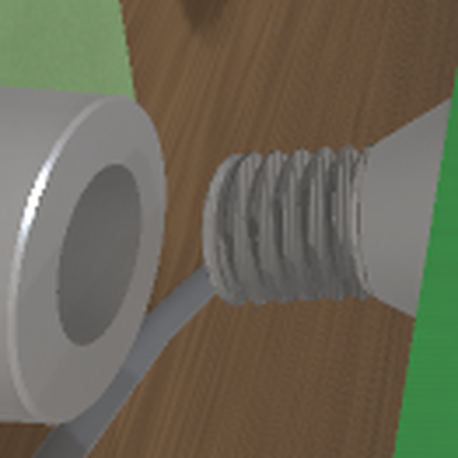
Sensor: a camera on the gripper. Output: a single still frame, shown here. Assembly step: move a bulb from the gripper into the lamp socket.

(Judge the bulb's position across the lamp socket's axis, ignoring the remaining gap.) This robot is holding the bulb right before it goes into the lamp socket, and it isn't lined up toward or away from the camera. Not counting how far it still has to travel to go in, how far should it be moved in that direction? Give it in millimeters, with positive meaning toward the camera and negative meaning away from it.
+2.5 mm
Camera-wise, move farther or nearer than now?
Nearer
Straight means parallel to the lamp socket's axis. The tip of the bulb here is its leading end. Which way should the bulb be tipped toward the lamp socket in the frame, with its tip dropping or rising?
rising
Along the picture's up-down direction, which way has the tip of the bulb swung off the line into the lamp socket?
Downward
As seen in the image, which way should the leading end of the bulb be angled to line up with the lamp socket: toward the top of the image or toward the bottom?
top
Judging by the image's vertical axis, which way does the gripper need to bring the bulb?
Down
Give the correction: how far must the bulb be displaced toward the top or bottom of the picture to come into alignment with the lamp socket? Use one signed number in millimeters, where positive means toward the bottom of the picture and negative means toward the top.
+3.0 mm
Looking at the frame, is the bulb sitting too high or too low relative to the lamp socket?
Too high
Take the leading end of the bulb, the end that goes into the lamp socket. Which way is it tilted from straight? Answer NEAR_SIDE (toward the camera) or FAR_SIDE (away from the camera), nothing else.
FAR_SIDE
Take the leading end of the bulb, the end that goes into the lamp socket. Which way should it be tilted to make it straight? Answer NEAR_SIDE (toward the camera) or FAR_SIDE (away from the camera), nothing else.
NEAR_SIDE
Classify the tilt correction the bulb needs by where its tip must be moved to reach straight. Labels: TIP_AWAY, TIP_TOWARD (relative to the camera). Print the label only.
TIP_TOWARD
